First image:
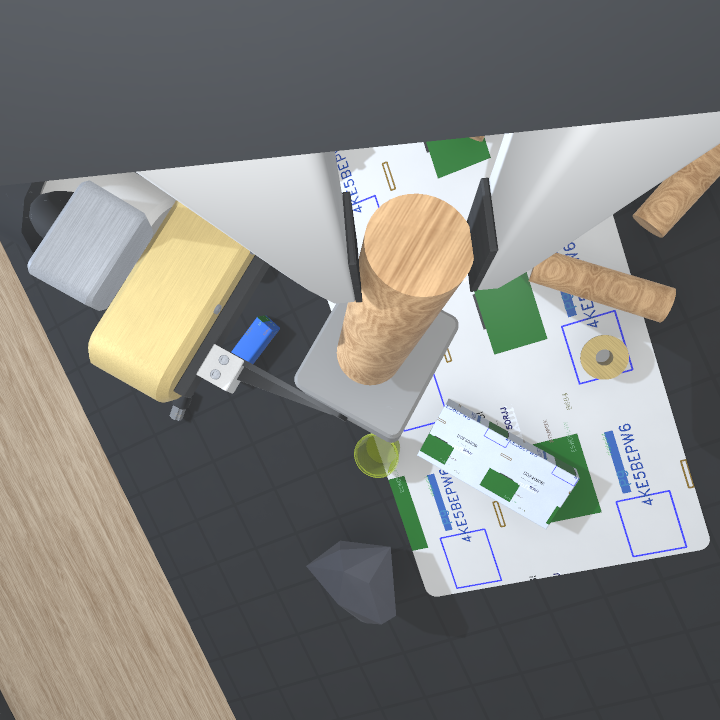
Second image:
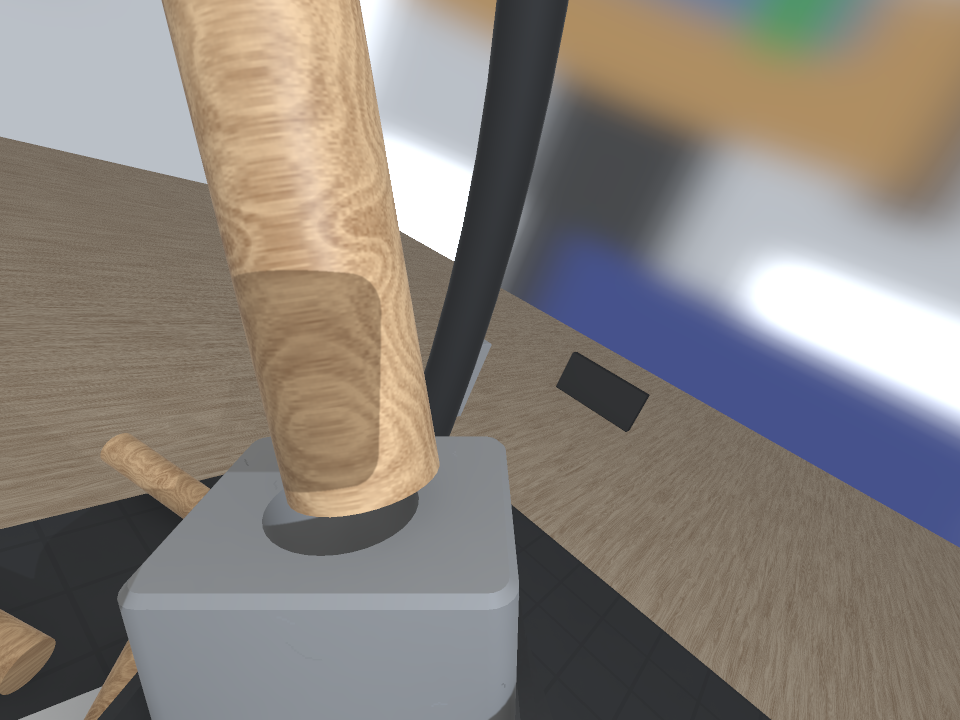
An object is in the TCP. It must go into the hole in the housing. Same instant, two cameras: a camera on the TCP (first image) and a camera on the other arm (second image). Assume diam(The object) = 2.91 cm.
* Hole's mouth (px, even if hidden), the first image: [372, 345]
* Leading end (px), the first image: [369, 353]
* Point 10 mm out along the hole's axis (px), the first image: [371, 341]
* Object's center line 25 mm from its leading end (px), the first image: [377, 336]
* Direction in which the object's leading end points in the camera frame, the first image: [-0.10, 0.25, 0.96]
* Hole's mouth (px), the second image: [343, 504]
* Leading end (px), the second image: [365, 476]
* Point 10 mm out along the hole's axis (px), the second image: [338, 458]
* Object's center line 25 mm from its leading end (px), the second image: [339, 351]
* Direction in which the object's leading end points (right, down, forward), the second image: [0.14, 0.96, 0.22]
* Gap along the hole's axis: 6 mm
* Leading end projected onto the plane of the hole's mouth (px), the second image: [367, 501]
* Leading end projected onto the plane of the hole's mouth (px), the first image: [369, 355]
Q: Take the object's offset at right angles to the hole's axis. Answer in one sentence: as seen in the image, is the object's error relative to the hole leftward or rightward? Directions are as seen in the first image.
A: Its error is leftward.
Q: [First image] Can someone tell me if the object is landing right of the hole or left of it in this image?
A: It's landing left of it.
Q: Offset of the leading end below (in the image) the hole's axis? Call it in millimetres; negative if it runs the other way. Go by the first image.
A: +4
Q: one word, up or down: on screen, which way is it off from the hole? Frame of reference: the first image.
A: down
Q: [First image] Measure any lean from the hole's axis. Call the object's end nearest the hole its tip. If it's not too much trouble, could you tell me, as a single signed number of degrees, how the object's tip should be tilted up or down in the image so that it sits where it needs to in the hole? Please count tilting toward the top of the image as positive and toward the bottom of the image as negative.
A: +4°
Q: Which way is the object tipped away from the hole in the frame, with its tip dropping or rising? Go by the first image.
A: dropping
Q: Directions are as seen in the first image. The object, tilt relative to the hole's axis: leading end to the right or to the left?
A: Left
